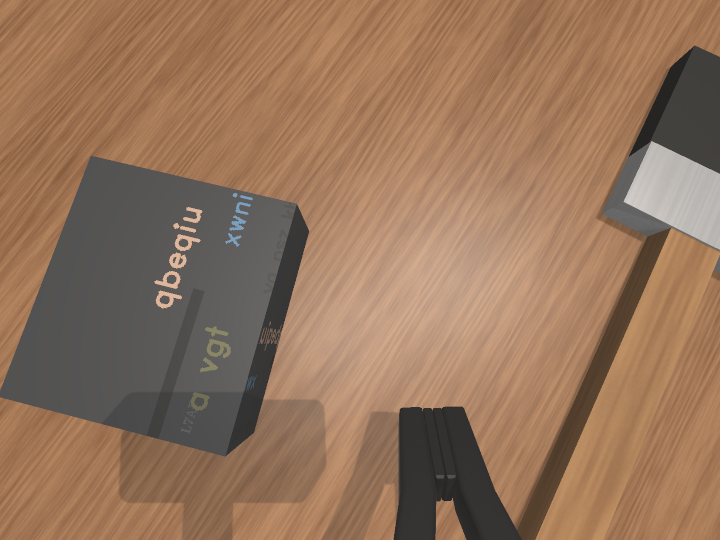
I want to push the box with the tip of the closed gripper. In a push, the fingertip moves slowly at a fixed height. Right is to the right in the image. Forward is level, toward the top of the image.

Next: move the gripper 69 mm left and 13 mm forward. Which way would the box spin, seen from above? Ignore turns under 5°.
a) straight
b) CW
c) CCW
b
